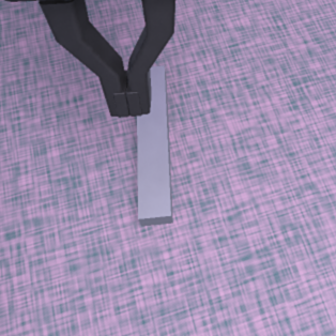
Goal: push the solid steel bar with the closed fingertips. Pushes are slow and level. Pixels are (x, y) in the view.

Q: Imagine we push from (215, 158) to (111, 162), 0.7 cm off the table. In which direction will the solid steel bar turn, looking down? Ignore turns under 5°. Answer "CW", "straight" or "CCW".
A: CW
